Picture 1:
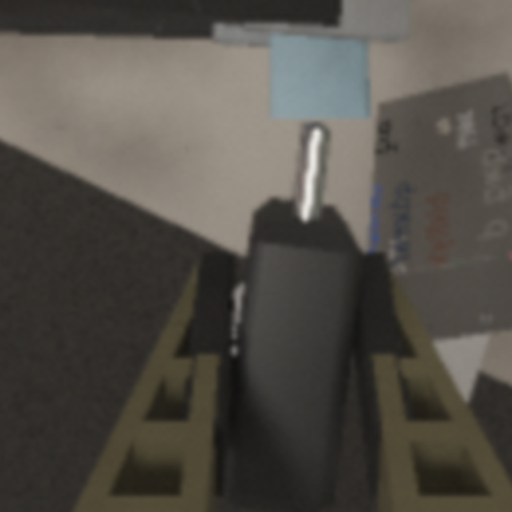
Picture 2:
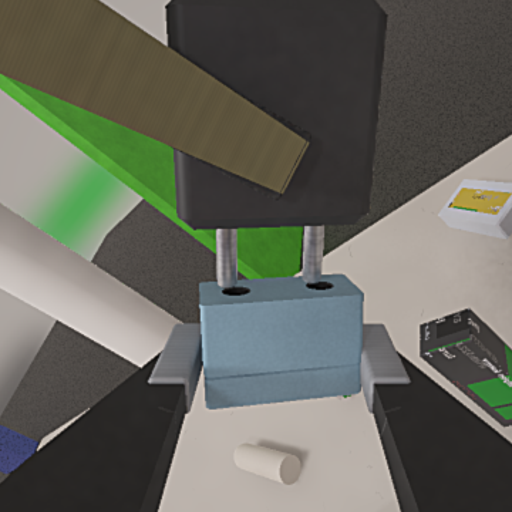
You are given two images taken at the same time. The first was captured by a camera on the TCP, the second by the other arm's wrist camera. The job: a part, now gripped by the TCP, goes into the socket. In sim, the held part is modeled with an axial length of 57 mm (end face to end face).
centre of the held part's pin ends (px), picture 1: [315, 124]
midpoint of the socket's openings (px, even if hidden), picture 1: [315, 116]
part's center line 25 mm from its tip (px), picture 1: [297, 271]
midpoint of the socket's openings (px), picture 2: [278, 288]
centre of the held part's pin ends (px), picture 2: [270, 282]
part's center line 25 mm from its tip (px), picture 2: [272, 171]
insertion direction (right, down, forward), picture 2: [0.01, 0.97, 0.24]
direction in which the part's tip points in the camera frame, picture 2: [-0.02, 0.93, 0.35]
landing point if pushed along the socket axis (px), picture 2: [270, 288]
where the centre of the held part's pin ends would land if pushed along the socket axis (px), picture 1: [315, 116]
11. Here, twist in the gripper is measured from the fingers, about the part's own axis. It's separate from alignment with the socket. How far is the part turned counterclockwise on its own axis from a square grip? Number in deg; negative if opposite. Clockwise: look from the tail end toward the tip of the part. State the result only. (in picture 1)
0
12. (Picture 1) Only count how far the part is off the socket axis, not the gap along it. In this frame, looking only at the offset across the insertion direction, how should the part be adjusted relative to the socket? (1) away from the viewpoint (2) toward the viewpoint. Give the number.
1
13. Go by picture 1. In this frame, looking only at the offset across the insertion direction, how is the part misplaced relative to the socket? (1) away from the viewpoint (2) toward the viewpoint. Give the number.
2
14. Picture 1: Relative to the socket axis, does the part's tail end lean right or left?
left
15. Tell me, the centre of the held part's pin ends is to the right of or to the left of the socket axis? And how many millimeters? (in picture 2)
2 mm left
